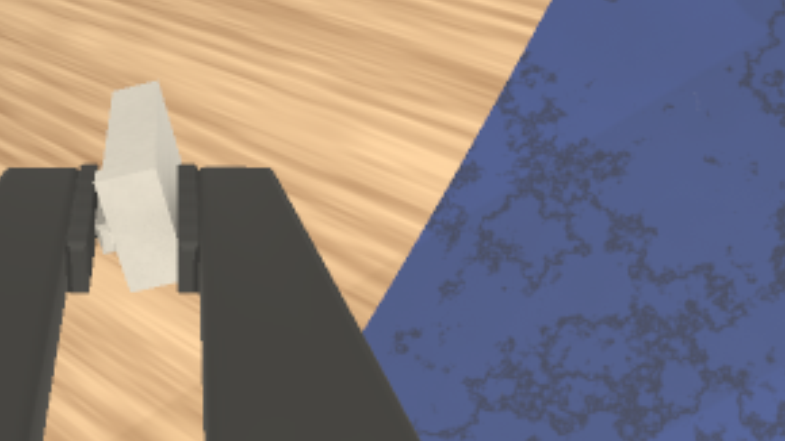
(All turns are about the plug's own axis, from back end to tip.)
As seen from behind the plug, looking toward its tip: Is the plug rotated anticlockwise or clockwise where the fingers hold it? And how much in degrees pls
Anticlockwise, 15 degrees

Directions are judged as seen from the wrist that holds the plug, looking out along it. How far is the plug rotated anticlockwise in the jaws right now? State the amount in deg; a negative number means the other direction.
15

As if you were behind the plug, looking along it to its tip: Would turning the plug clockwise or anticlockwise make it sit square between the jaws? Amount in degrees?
Clockwise, 15 degrees

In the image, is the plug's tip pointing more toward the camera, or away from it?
Away

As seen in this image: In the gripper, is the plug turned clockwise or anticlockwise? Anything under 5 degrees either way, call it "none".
Anticlockwise
